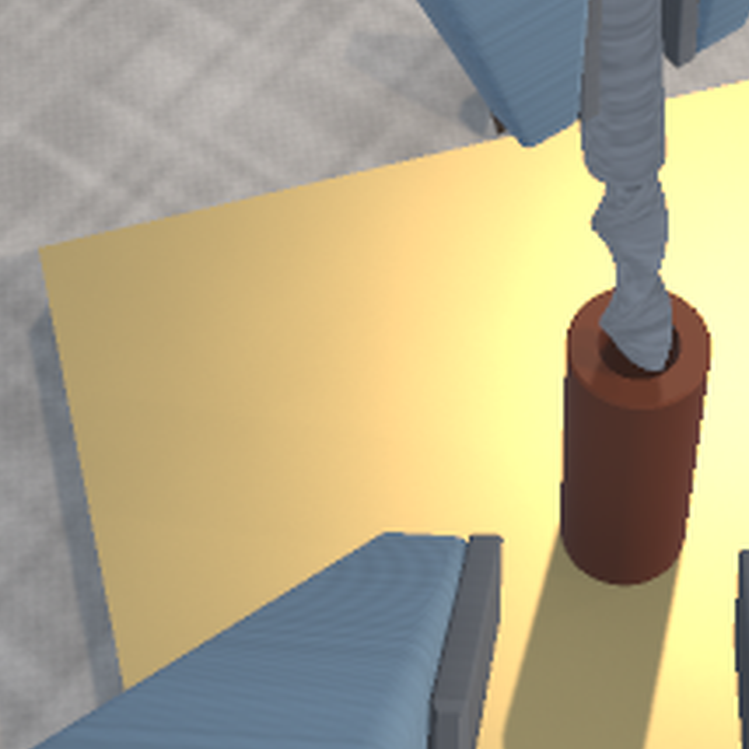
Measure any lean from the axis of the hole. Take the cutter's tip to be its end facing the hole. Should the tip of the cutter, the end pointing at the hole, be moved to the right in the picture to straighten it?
No
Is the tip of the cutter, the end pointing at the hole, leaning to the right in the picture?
Yes
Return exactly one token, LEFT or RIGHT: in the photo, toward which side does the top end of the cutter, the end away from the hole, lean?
LEFT
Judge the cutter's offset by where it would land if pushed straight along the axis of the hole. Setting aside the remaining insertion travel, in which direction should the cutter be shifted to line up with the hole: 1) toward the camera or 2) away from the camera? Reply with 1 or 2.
2
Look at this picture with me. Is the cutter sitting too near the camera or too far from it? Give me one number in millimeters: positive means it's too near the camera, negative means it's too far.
+2 mm
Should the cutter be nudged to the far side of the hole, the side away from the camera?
Yes
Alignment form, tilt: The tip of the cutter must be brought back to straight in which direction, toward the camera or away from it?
The tip must be brought back 3° toward the camera.
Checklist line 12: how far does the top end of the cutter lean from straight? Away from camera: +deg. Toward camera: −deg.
-3°
